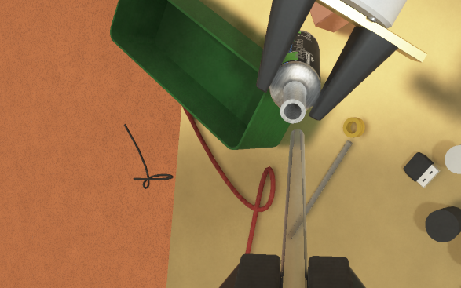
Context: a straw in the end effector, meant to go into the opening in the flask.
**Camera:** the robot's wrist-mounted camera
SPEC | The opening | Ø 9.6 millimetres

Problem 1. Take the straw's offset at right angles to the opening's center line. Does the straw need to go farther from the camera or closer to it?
Farther from the camera, by 4.1 mm.
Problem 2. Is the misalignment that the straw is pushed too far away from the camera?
No
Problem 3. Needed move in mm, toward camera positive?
-4.1 mm
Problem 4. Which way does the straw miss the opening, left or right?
right
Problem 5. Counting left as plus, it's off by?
-3.4 mm
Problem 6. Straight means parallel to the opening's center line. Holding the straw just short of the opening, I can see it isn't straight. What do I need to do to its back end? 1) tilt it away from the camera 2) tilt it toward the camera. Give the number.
1
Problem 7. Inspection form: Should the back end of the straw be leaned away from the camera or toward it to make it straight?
The back end should be leaned 8° away from the camera.
